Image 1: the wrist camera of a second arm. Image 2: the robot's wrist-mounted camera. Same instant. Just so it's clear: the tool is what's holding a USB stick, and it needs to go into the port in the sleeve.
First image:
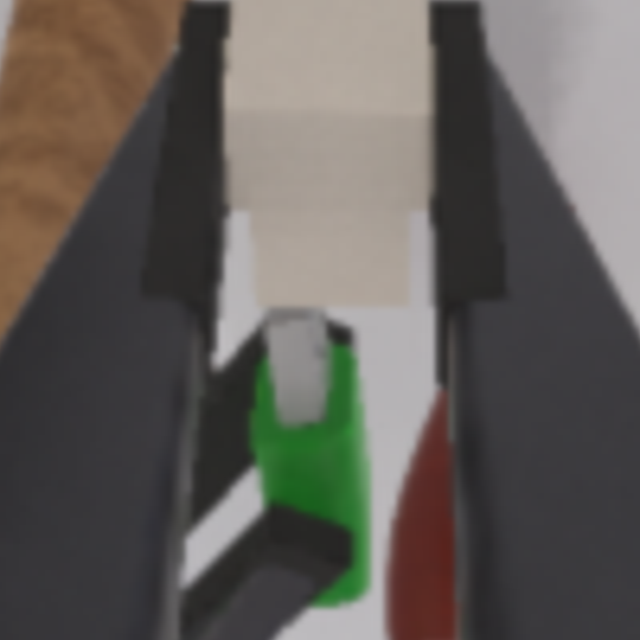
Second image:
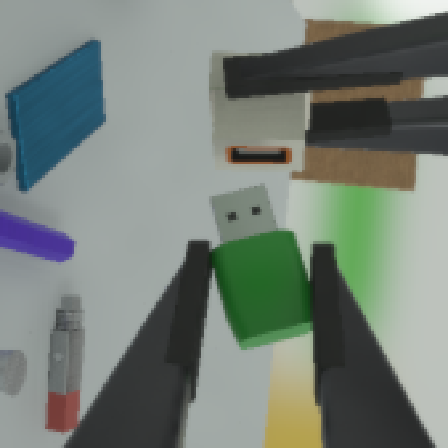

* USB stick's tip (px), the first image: [291, 286]
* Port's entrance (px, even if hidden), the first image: [333, 221]
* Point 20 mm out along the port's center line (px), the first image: [336, 368]
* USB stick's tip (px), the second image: [237, 194]
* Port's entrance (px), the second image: [258, 155]
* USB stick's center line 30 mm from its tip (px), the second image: [274, 324]
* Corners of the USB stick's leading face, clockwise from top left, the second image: [210, 196], [264, 183], [264, 192], [211, 205]
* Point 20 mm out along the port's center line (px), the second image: [255, 233]
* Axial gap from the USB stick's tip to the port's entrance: 13 mm
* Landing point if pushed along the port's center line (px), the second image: [240, 144]
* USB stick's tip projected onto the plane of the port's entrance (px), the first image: [287, 188]
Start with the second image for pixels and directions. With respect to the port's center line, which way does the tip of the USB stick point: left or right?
Left
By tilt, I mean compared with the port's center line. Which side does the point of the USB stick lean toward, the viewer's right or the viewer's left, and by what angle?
The viewer's left, 17°
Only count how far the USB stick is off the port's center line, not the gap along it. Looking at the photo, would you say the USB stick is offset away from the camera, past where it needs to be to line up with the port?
No
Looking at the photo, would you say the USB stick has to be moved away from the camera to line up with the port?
Yes
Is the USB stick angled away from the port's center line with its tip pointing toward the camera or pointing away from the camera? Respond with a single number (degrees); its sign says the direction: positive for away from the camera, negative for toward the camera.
-5
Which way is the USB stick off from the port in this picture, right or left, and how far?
Left, 4 mm
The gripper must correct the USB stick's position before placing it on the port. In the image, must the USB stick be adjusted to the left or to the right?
To the right
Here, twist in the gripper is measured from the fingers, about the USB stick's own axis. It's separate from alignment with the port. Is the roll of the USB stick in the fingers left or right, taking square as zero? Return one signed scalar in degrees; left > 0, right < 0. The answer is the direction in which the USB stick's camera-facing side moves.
-1
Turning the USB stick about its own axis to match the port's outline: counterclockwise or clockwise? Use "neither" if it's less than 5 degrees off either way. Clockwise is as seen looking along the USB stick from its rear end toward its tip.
neither
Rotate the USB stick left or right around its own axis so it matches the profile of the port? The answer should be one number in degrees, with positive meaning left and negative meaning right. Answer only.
0
